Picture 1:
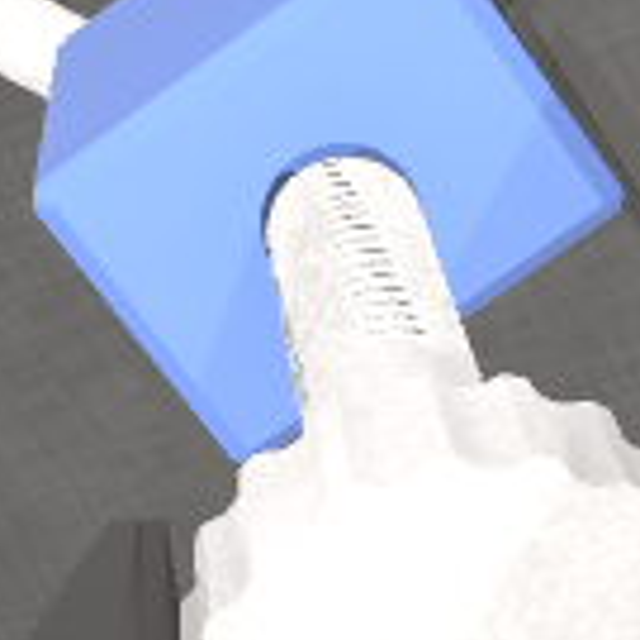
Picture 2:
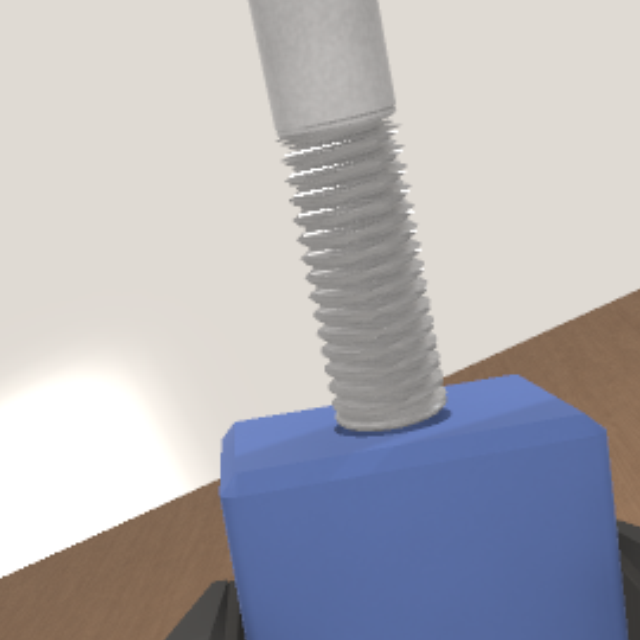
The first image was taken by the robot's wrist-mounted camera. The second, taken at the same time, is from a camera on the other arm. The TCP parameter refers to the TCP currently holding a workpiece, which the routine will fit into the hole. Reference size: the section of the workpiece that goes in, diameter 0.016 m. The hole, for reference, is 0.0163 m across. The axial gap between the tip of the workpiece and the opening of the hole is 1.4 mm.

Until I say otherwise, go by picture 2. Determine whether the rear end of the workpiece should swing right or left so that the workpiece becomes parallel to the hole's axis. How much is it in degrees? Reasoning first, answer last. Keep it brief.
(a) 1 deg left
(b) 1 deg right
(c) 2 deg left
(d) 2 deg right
Tip at [391, 411]
50 mm back along its center line: [319, 32]
If it were straight, that would be at [336, 32]
The difference has a component of 16.8 px left
At about 8.02 px/mm, that's 16.8 / 8.02 = 2.1 mm
Its rear end leans asin(2.1 / 50) = 2° that way, so its tip points right
Answer: d
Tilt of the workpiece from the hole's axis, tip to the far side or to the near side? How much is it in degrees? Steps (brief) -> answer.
If it were straight, the workpiece would be seen about 78° from end-on
It's seen about 71° from end-on
Its rear end leans 78 - 71 = 7° to the near side, so its tip points to the far side
Answer: Far side, 7 deg
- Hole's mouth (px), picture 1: [341, 221]
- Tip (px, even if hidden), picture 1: [343, 226]
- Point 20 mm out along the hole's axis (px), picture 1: [361, 286]
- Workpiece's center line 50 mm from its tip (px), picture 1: [414, 489]
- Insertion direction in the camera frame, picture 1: [-0.04, -0.28, 0.96]
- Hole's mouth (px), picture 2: [392, 421]
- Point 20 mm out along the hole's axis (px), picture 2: [371, 276]
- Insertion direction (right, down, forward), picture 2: [0.16, 0.97, 0.20]
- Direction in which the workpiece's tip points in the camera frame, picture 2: [0.21, 0.93, 0.31]
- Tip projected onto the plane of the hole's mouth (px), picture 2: [393, 421]
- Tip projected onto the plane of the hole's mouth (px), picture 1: [342, 222]
